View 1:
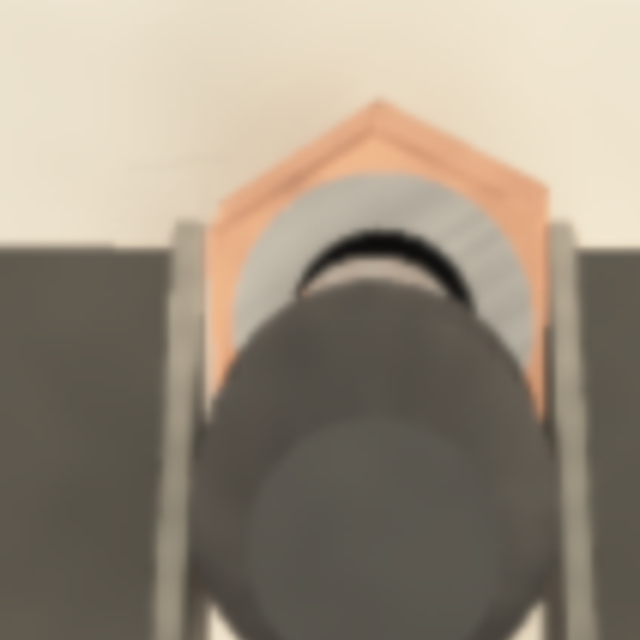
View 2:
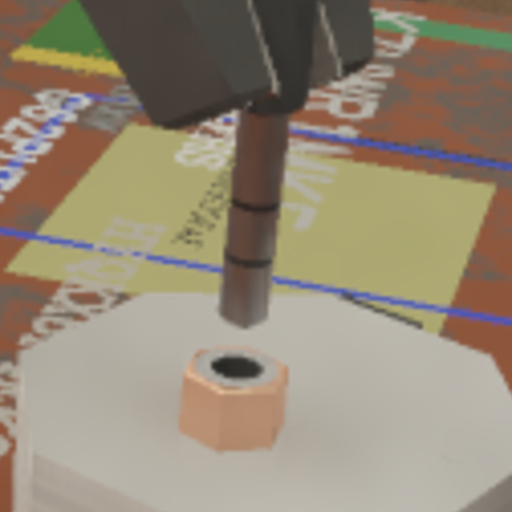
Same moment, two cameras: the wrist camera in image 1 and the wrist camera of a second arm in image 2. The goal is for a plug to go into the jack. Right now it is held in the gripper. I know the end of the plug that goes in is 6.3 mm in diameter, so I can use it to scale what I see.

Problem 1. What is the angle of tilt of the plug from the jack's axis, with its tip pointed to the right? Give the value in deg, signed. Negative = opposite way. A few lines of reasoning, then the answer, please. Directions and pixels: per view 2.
Tip at (242, 319)
30 mm back along its center line: (266, 98)
If it were straight, that would be at (263, 92)
The difference has a component of 4.3 px to the right
At about 8.43 px/mm, that's 4.3 / 8.43 = 0.5 mm
Its tail end leans asin(0.5 / 30) = 1° that way, so its tip points to the left
Answer: -1

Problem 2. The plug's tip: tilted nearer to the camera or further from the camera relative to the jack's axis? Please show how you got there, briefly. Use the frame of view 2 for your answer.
If it were straight, the plug would be seen about 65° from end-on
It's seen about 61° from end-on
Its tail end leans 65 - 61 = 4° nearer to the camera, so its tip points further from the camera
Answer: Further

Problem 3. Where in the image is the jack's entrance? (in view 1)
(382, 323)

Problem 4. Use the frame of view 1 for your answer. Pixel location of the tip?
(374, 350)

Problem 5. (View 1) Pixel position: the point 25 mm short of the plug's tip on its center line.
(374, 431)

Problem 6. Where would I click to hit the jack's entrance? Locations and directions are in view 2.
(236, 367)

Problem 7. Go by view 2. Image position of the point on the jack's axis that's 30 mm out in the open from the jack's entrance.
(257, 146)

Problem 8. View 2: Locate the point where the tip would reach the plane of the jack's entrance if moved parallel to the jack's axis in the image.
(237, 367)

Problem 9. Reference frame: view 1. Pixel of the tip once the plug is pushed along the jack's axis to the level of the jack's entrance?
(379, 321)
